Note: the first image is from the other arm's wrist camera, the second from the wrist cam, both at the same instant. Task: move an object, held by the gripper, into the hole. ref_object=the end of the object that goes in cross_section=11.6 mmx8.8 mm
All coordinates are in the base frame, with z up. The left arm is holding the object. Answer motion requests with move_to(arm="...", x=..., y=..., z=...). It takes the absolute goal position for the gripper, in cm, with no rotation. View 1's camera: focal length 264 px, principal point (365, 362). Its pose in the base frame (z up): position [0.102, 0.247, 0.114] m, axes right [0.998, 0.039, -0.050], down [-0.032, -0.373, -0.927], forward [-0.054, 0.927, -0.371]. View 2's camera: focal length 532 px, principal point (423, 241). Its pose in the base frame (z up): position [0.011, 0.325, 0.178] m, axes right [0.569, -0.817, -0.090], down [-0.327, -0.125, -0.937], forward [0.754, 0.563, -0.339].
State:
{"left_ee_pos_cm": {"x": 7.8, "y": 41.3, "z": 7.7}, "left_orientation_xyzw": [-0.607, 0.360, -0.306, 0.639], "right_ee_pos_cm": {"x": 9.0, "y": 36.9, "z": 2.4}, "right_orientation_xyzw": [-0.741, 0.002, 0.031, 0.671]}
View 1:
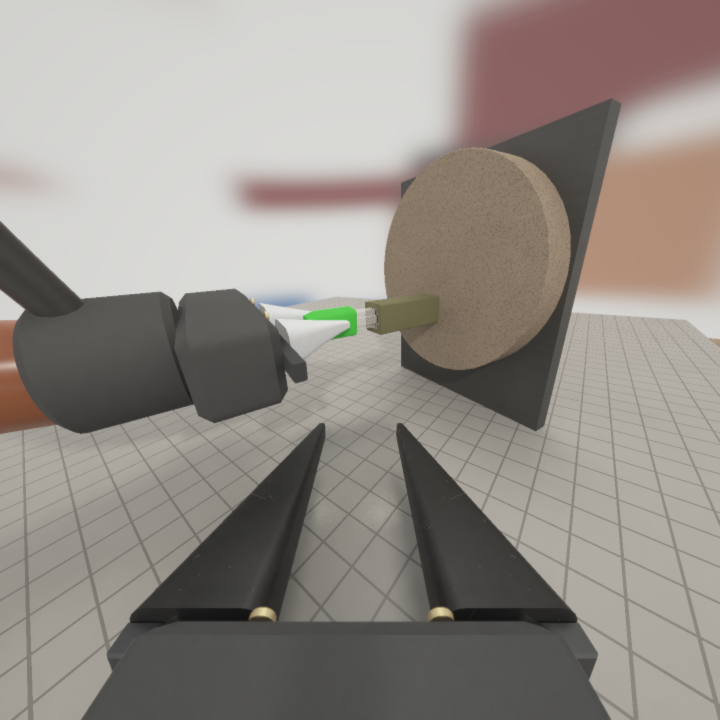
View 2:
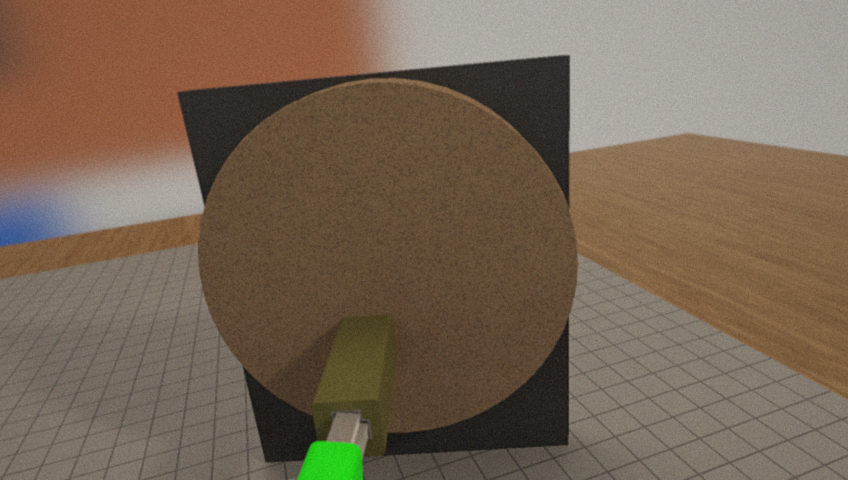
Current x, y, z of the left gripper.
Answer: {"x": 7.8, "y": 41.3, "z": 7.7}
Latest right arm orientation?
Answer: [-0.741, 0.002, 0.031, 0.671]
